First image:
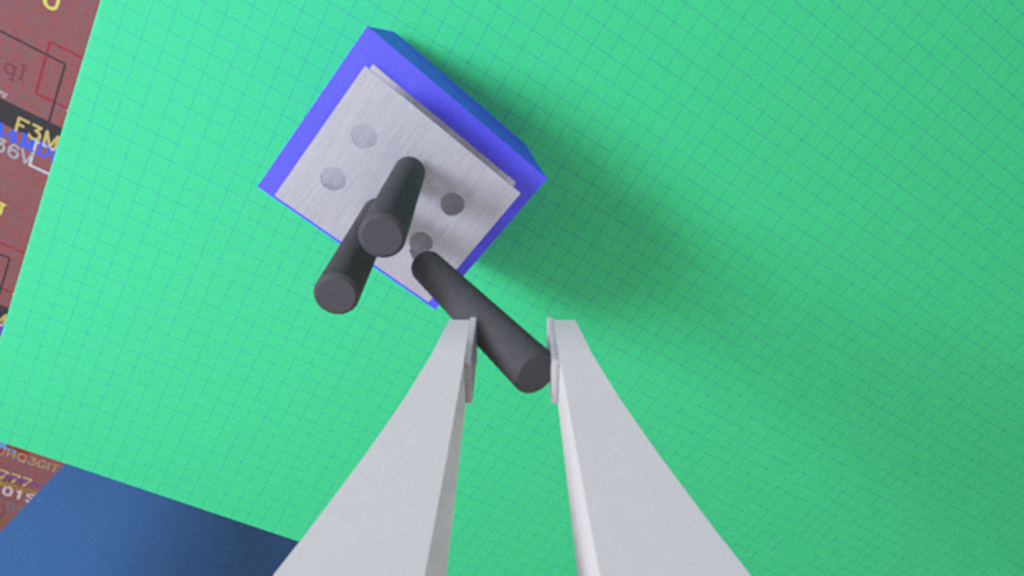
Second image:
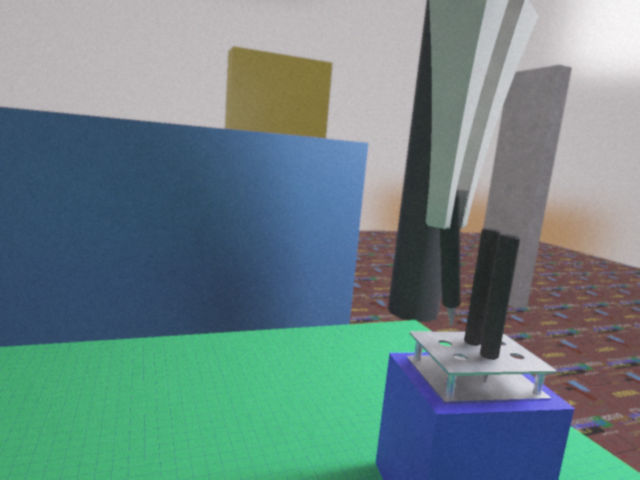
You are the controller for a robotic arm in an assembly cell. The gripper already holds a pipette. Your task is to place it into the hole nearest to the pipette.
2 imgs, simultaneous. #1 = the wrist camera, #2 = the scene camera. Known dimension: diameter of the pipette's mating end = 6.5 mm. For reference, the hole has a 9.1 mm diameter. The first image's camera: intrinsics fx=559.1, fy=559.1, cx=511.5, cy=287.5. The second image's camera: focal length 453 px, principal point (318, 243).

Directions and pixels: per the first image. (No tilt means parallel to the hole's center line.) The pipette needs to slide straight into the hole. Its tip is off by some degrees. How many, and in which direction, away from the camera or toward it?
7 degrees, away from the camera.
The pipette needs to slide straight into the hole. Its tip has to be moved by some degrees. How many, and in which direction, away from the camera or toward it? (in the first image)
7 degrees, toward the camera.
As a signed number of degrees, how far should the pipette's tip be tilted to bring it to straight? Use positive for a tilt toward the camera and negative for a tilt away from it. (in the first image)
+7°
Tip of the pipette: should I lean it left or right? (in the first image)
Right.
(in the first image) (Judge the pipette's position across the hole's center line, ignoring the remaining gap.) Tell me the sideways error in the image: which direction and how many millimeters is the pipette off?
Left, 3 mm
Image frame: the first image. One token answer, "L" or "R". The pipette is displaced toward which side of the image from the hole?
L
